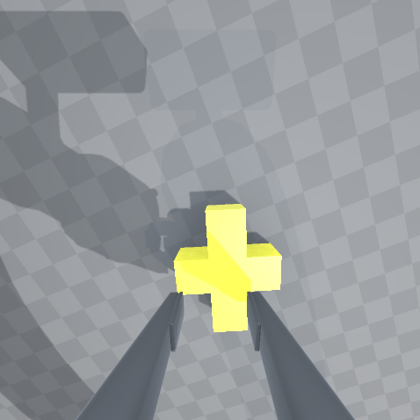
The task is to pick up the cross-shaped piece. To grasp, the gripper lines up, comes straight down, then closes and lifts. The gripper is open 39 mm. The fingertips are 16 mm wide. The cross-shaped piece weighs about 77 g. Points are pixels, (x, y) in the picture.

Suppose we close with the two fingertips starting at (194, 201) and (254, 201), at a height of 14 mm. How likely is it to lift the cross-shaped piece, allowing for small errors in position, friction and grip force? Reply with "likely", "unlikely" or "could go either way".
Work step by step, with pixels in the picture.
Way in: clear.
The fingers overlap it by 13 mm from their tips.
Width at the pads: 23 mm
Once gripped, the pads press on it head-on.
Weight: about 77 g
Center of mass: (227, 267), 42 mm horizontally from the middle of where it's gripped
The pads can hold that.
Answer: likely
